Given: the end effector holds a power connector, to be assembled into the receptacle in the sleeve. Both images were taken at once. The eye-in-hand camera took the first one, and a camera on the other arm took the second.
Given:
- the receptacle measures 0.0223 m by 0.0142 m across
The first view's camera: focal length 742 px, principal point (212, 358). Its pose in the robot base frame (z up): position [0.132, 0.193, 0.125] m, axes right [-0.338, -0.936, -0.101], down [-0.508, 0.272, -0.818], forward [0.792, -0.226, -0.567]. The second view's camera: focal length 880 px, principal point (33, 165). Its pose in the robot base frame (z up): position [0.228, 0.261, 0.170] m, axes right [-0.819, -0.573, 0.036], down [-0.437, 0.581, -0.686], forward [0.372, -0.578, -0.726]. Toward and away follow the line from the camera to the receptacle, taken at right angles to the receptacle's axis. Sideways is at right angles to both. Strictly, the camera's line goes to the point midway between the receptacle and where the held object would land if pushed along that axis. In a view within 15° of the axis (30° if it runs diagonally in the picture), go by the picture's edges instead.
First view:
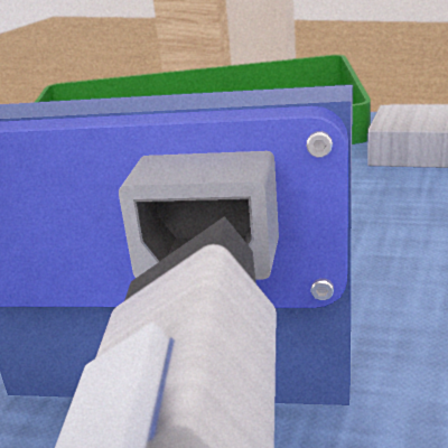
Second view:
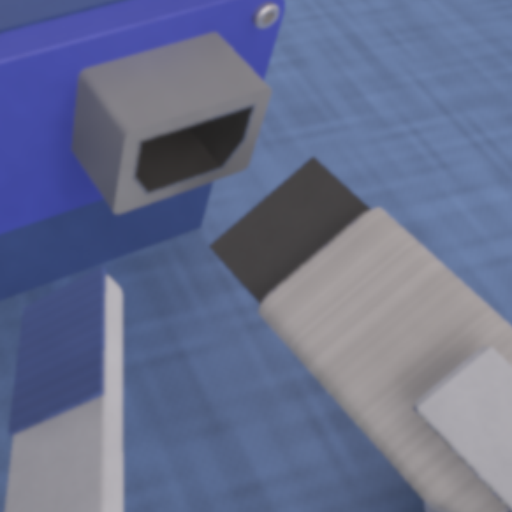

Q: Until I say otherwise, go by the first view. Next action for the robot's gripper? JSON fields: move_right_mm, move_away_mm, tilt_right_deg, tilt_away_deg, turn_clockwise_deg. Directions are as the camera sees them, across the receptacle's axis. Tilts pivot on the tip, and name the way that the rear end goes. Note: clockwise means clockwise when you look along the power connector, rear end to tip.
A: {"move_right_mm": -3.8, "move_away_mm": 1.6, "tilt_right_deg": -5, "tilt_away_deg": 2, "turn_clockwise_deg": 32}
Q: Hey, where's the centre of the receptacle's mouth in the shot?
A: (195, 233)
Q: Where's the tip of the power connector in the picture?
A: (200, 276)
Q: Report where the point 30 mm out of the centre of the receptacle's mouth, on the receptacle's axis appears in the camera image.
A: (161, 313)
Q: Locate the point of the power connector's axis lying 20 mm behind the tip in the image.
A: (188, 338)
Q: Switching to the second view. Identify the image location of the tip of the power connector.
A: (269, 215)
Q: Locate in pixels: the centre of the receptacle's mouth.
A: (191, 152)
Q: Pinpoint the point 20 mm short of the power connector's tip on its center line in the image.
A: (357, 304)
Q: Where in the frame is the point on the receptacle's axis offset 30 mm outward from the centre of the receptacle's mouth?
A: (296, 281)
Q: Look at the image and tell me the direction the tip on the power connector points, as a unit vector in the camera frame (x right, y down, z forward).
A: [-0.51, -0.64, 0.58]
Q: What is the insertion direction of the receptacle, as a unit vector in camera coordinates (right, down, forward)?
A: [-0.42, -0.67, 0.61]
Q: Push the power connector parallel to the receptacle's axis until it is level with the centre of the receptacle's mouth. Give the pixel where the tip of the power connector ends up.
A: (211, 146)
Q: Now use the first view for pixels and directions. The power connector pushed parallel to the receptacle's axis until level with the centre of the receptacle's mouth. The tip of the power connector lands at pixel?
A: (216, 234)
